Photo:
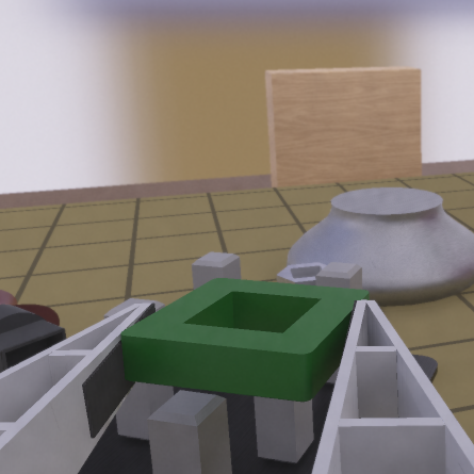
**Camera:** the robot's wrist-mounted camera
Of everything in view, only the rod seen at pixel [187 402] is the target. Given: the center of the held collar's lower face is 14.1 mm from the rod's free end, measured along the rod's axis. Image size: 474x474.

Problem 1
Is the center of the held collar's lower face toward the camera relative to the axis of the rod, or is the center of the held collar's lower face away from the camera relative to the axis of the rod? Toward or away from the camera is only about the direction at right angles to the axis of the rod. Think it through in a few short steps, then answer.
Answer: Bottom at (256, 352), rod at (187, 402)
Gap along the axis ≈ 14.1 mm
Pushed straight on, it lands at (260, 412)
Its miss has a component of 20.9 px toward the camera
Scale that way ≈ 2.26 px/mm
Offset = 20.9 / 2.26 = 9.2 mm
So: Toward
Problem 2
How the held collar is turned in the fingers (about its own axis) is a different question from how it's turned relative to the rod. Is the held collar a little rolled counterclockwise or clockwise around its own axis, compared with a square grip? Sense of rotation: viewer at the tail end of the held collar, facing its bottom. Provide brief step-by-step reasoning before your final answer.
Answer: Across its bottom, its midline runs from (174, 343) to (344, 361)
Square in the fingers, that would run from (165, 351) to (348, 353)
So it's rolled about 12° clockwise
So: Clockwise
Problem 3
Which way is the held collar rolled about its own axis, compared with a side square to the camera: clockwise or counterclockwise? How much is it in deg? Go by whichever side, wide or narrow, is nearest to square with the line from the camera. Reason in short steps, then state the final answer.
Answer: Across its bottom, its midline runs from (174, 343) to (344, 361)
Square to the camera, that would run from (160, 359) to (348, 345)
So it's rolled about 26° clockwise
So: Clockwise, 26 degrees
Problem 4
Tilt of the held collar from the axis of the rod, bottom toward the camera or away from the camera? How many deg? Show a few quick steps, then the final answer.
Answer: Bottom at (256, 352)
10 mm back along its center line: (255, 307)
If it were straight, that would be at (254, 308)
The difference has a component of 0.9 px away from the camera
At about 1.81 px/mm, that's 0.9 / 1.81 = 0.5 mm
Its tail end leans asin(0.5 / 10) = 3° that way, so its bottom points toward the camera
So: Toward, 3 degrees
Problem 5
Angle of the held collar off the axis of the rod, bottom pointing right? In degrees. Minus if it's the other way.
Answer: -2
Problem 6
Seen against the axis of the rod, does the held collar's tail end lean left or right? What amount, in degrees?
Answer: Right, 2 degrees
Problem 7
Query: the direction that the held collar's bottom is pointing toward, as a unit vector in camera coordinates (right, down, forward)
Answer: [-0.01, 0.98, 0.20]
